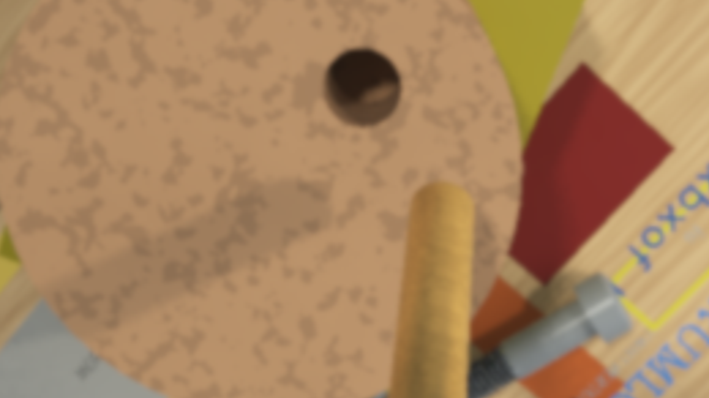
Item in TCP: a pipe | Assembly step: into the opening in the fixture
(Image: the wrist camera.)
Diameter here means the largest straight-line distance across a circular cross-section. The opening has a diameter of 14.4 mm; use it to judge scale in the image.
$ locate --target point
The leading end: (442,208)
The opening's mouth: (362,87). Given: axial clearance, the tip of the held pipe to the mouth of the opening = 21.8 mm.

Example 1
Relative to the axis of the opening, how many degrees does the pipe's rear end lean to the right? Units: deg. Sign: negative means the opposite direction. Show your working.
Leading end at (442,208)
30 mm back along its center line: (433,320)
If it were straight, that would be at (447,259)
The difference has a component of 13.5 px to the left
At about 6.6 px/mm, that's 13.5 / 6.6 = 2.0 mm
Its rear end leans asin(2.0 / 30) = 4° that way, so its leading end points to the right
Answer: -4
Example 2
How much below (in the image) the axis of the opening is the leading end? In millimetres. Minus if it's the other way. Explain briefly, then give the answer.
Leading end at (442,208), opening at (362,87)
Gap along the axis ≈ 21.8 mm
Pushed straight in, it lands at (439,179)
Its miss has a component of 92.1 px toward the bottom of the picture
Scale that way ≈ 5.43 px/mm
Offset = 92.1 / 5.43 = 17.0 mm
Answer: 17.0
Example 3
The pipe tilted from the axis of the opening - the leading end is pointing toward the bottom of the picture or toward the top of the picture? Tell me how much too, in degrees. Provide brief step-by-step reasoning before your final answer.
Leading end at (442,208)
30 mm back along its center line: (433,320)
If it were straight, that would be at (447,259)
The difference has a component of 65.4 px toward the bottom of the picture
At about 6.3 px/mm, that's 65.4 / 6.3 = 10.4 mm
Its rear end leans asin(10.4 / 30) = 20° that way, so its leading end points toward the top of the picture
Answer: up, 20°
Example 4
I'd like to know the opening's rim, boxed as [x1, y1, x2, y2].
[322, 47, 401, 127]
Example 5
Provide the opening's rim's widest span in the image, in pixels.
81 px
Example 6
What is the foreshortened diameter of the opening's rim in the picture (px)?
78 px
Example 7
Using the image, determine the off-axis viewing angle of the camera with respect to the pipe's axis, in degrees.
35°
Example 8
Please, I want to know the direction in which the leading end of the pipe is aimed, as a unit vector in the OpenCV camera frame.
[0.05, -0.67, 0.74]
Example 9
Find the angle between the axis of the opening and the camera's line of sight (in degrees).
9°
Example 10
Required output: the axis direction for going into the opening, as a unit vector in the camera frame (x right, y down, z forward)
[-0.02, -0.38, 0.93]
